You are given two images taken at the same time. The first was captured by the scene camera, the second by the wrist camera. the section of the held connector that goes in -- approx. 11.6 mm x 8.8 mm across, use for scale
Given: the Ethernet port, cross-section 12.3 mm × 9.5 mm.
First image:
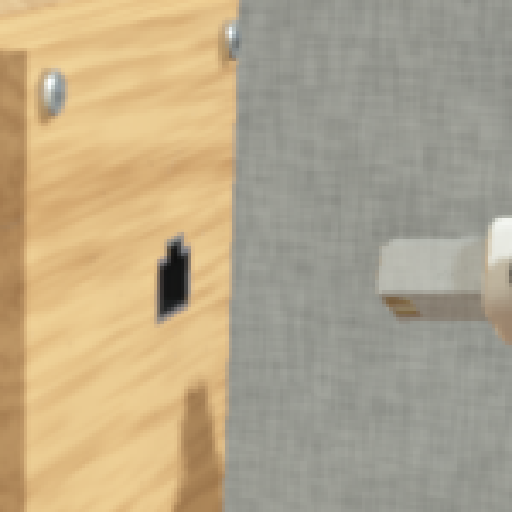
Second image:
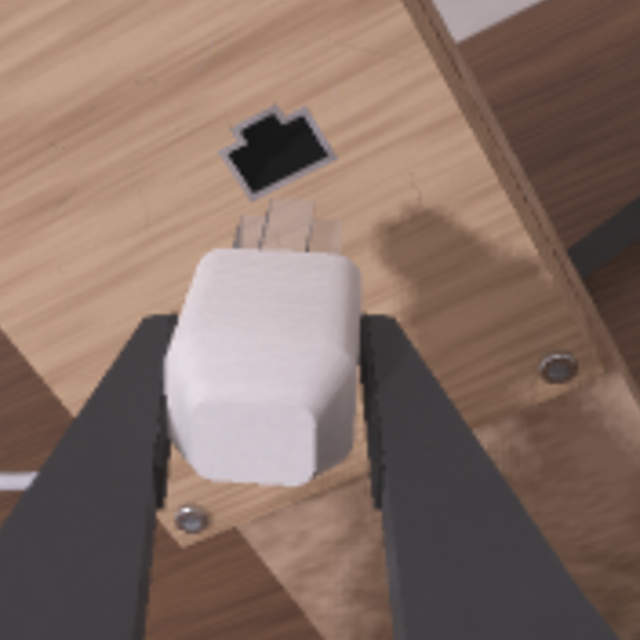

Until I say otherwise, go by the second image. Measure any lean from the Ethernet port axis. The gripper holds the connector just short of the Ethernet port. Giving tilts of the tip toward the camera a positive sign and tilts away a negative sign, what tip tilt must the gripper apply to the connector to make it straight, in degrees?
+4.2°
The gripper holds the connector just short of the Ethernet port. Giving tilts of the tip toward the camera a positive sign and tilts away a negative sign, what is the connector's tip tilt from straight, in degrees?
-4.2°
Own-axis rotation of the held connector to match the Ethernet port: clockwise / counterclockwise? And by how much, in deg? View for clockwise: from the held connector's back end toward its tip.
counterclockwise, 30.6°
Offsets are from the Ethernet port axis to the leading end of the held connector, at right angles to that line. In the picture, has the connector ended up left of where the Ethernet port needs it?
No
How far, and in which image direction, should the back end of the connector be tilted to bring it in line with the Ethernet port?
3.4° to the right
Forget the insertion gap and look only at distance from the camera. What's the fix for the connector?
Move it away from the camera.
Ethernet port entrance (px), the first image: (173, 284)
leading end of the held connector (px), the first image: (388, 284)
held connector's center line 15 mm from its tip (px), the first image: (498, 282)
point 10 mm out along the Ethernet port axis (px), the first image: (241, 289)
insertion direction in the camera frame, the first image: [-0.91, -0.13, 0.39]
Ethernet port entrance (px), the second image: (277, 155)
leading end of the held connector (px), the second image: (291, 242)
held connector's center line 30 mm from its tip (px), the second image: (263, 385)
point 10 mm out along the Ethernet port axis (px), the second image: (274, 188)
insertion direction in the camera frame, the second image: [0.05, -0.50, 0.87]
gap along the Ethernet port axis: 29.6 mm
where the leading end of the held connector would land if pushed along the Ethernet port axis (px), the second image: (298, 133)
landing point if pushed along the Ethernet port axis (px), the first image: (183, 268)
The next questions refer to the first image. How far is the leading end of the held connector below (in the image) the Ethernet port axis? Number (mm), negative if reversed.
-2.3
